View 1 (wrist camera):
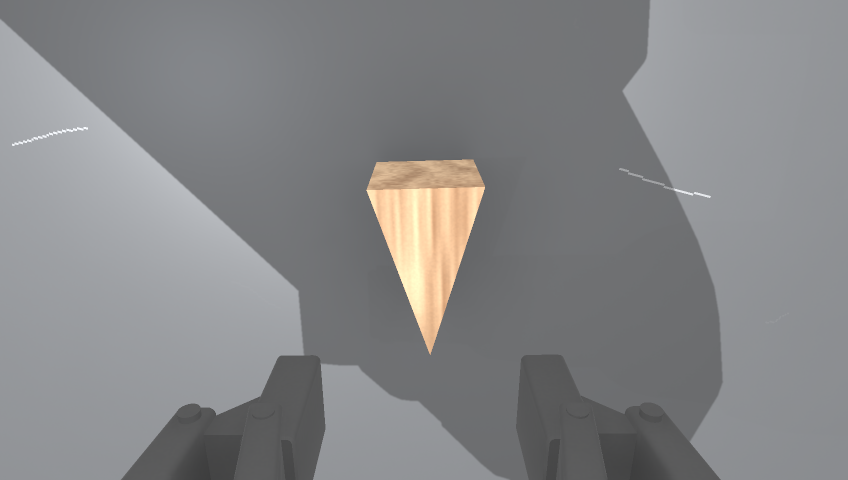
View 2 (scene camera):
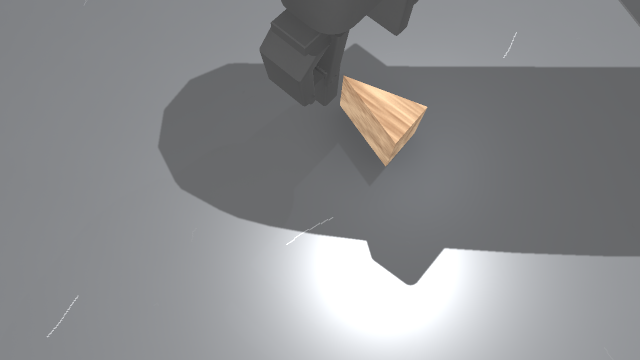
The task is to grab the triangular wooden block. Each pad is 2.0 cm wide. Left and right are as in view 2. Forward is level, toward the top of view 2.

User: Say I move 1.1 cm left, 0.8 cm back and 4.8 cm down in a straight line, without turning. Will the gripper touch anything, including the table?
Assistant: No.
